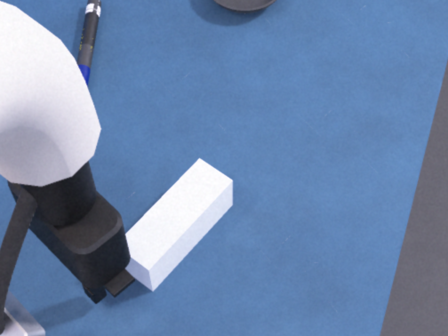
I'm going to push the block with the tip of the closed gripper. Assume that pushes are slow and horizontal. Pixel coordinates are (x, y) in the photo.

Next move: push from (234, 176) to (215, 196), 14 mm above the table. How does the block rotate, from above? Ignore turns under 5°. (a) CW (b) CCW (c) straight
c
